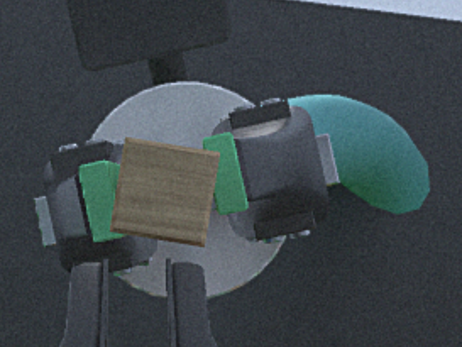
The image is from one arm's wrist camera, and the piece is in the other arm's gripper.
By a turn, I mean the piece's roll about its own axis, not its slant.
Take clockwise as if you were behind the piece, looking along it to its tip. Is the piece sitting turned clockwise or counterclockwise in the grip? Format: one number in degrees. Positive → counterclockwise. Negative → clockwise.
22
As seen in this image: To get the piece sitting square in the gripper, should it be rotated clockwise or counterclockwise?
counterclockwise
